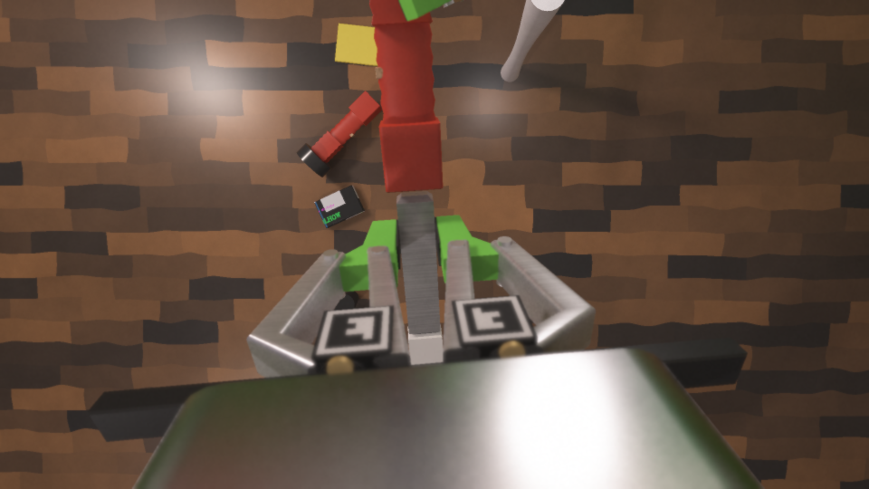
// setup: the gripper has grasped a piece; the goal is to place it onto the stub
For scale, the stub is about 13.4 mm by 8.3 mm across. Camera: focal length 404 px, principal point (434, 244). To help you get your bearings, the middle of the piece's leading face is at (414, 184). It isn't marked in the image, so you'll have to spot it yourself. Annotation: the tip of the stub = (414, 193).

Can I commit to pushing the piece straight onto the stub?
Yes. It's lined up and straight, so guide it straight on.

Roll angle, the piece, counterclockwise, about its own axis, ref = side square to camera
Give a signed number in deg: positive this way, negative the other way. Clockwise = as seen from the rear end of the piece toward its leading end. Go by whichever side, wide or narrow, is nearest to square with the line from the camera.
0

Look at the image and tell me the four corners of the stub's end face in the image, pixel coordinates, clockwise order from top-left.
(401, 192), (426, 190), (427, 194), (401, 196)

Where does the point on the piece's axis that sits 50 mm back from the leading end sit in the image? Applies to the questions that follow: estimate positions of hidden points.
(402, 29)

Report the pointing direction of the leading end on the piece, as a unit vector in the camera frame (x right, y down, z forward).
[0.05, 0.90, 0.43]

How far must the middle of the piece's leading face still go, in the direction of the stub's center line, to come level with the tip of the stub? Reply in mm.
3.3 mm

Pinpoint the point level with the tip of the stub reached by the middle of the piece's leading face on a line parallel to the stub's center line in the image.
(414, 193)
